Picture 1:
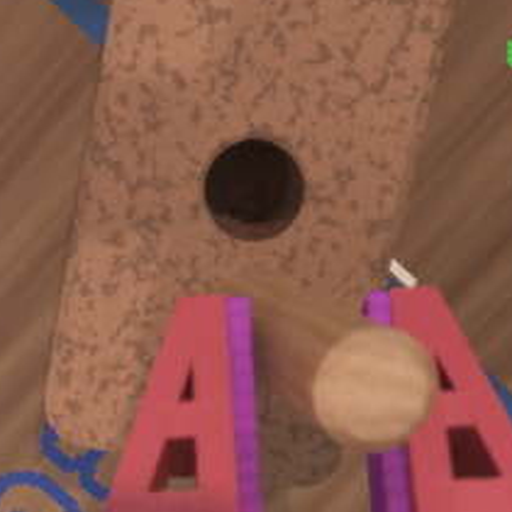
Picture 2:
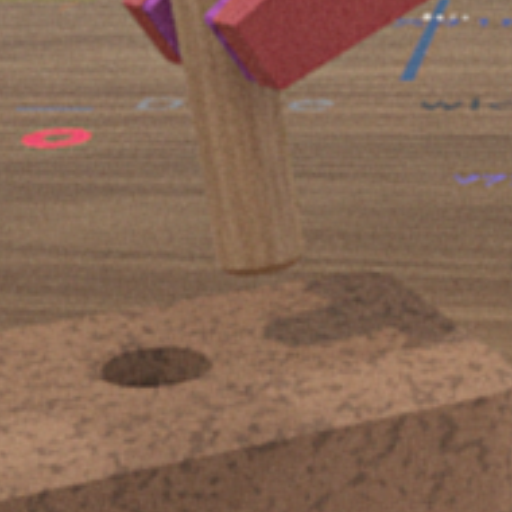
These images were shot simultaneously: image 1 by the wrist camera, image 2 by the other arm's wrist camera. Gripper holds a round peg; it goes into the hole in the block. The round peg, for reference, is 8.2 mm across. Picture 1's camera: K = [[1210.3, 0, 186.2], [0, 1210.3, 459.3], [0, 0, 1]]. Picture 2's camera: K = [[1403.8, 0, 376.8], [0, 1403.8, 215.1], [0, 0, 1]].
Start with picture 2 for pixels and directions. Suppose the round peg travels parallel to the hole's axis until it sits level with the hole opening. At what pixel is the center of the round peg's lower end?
[266, 335]

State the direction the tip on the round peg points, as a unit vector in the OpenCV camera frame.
[0.15, 0.97, 0.20]

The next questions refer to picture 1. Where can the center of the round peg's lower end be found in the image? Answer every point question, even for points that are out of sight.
[247, 314]

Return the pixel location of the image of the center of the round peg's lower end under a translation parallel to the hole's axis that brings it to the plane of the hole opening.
[244, 302]

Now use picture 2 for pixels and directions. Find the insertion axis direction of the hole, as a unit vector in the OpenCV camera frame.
[0.02, 0.95, 0.30]

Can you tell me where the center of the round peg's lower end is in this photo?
[263, 266]

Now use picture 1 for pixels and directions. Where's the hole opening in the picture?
[254, 191]

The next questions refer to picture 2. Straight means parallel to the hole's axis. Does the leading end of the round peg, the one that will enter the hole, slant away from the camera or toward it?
toward

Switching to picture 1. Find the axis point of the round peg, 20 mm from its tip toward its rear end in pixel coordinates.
[297, 344]

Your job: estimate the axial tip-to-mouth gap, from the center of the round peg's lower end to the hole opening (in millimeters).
6.9

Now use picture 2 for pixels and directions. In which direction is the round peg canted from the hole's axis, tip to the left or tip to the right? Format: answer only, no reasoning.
Right

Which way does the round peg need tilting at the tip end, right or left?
Left

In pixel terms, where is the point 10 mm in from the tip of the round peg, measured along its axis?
[245, 161]

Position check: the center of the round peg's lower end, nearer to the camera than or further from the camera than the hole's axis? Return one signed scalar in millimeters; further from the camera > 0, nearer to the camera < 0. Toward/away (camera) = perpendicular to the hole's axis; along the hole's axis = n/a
+4.5

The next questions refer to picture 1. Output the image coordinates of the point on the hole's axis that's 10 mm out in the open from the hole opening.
[259, 198]

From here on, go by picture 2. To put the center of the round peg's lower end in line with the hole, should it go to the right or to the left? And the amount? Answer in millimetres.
10.3 mm left

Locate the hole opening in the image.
[155, 362]

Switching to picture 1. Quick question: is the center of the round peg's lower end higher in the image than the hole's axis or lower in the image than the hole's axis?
Lower

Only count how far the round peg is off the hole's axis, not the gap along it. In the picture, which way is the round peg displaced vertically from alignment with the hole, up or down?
Down
